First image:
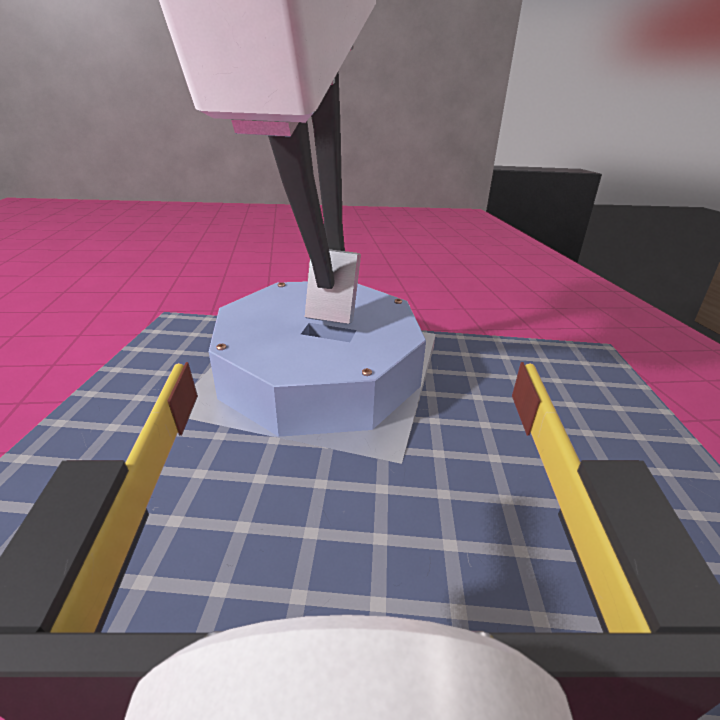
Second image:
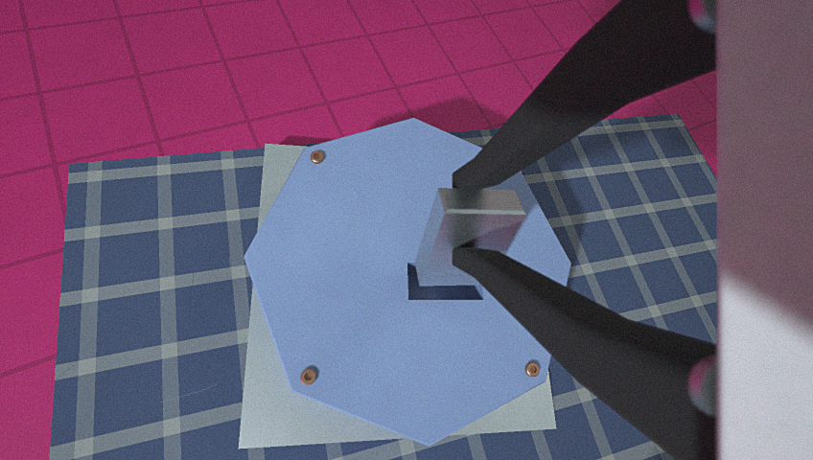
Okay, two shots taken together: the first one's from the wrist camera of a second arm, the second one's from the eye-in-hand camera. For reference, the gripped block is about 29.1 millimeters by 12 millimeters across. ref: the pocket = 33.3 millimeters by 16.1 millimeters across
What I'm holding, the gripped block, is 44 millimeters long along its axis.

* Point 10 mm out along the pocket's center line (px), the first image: [328, 318]
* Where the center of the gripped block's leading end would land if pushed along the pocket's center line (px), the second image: [445, 279]
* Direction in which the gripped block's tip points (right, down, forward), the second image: [-0.17, 0.66, 0.73]
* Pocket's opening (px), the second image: [445, 281]
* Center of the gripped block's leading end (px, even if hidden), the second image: [450, 274]
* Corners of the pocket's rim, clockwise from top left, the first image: [308, 322], [356, 330], [350, 342], [300, 334]
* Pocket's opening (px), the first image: [328, 332]

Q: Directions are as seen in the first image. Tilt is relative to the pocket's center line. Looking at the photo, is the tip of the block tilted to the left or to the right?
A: To the left.

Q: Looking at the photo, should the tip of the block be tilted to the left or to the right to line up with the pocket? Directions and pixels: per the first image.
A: To the right.

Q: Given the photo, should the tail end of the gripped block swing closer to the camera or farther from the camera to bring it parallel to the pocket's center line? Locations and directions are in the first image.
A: Closer
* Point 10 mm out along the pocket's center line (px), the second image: [452, 275]
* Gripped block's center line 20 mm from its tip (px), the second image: [463, 244]
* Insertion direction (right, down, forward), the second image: [-0.20, 0.34, 0.92]
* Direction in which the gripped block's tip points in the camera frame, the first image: [-0.12, 0.97, 0.22]
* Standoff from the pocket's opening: 8.0 mm
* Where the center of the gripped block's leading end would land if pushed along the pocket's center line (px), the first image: [329, 331]
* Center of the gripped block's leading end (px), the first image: [328, 320]
